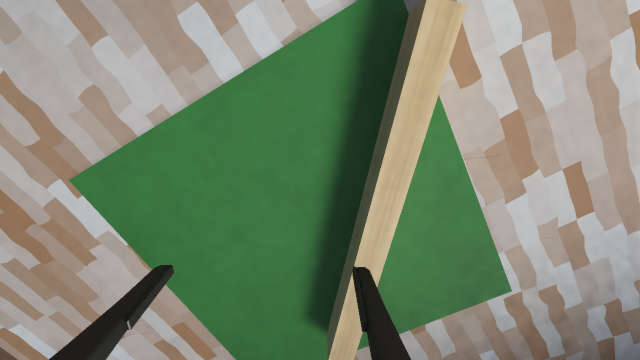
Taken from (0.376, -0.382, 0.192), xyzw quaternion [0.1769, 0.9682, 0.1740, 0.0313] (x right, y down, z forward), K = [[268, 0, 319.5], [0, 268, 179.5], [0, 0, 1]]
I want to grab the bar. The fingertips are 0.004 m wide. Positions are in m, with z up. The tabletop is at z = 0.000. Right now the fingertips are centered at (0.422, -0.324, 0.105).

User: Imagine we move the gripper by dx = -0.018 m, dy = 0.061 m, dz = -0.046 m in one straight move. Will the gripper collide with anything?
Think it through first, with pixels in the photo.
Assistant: Path of the gripper's tip: (263, 269) to (345, 287)
Height above the table: 0.105 m to 0.059 m
Nothing is in the way.
Answer: No.

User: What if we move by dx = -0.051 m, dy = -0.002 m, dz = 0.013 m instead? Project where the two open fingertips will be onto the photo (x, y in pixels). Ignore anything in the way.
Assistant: (285, 244) and (504, 247)

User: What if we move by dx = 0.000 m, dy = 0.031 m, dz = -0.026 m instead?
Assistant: (230, 280) and (365, 282)
